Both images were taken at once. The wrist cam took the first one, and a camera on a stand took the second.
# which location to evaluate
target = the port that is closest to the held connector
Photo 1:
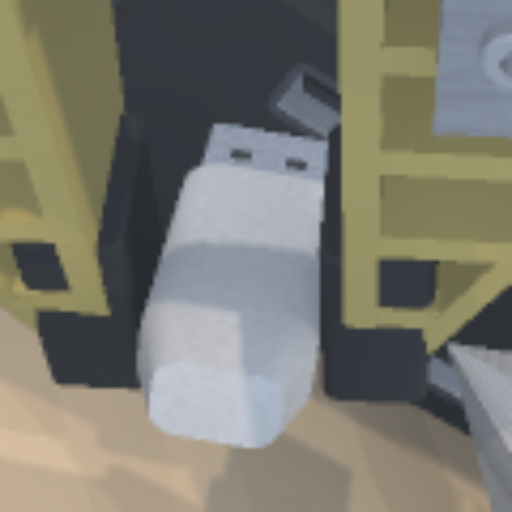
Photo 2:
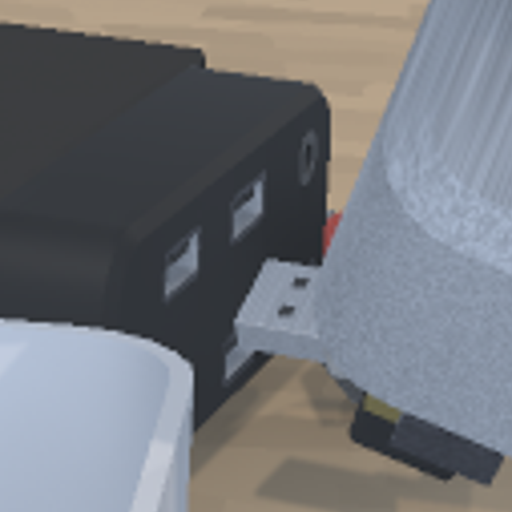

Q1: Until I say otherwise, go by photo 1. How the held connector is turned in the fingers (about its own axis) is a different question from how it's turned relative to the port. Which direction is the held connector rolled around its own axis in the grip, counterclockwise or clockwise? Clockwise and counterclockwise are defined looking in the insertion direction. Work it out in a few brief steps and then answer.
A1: Across its tip, its midline runs from (211, 141) to (332, 162)
Square in the fingers, that would run from (211, 148) to (333, 154)
So it's rolled about 8° clockwise
Answer: Clockwise

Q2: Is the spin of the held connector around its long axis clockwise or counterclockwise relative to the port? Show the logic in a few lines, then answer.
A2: Across its tip, its midline runs from (211, 141) to (332, 162)
Matched to the port, that would run from (220, 118) to (322, 183)
So it's rolled about 26° counterclockwise
Answer: Counterclockwise

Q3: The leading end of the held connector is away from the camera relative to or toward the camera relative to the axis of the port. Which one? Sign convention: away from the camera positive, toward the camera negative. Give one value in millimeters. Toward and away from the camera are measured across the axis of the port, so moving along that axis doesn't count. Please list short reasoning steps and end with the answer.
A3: Photo 1: tip at (271, 151), port at (338, 119)
Photo 2: tip at (251, 302), port at (182, 264)
Let g be the gap along the axis, d the offset away from photo 1's camera, and s the offset to the right in photo 1
s ≈ -6.4 mm
In photo 1 it looks 3.5 mm out along the axis: 0.49 g + 0.87 d + 0.03 s = 3.5
In photo 2 it looks 9.3 mm out along the axis: 0.96 g + 0.22 d + 0.19 s = 9.3
Solving: g = 11.5 mm, d = -2.2 mm
Answer: -2.2

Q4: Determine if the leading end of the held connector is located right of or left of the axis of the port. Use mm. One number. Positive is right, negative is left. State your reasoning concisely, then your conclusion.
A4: Tip at (271, 151), port at (338, 119)
Gap along the axis ≈ 11.5 mm
Pushed straight in, it lands at (278, 95)
Its miss has a component of 61.6 px left
Scale that way ≈ 9.59 px/mm
Offset = 61.6 / 9.59 = 6.4 mm
Answer: -6.4

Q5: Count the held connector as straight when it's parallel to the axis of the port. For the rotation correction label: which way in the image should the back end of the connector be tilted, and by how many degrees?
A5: Right, 3°
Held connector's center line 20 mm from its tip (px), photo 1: (247, 261)
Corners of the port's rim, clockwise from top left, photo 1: (302, 71), (400, 132), (372, 165), (275, 105)
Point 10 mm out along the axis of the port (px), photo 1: (335, 168)
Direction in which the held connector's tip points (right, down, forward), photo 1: [0.06, -0.60, 0.80]
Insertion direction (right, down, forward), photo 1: [0.02, -0.63, 0.78]
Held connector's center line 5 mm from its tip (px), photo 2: (289, 309)
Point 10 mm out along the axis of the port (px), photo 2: (257, 276)
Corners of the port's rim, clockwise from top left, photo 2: (167, 258), (198, 232), (196, 269), (165, 296)
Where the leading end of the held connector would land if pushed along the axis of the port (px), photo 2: (164, 288)

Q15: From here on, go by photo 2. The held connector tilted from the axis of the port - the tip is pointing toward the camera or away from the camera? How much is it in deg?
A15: 3 degrees away
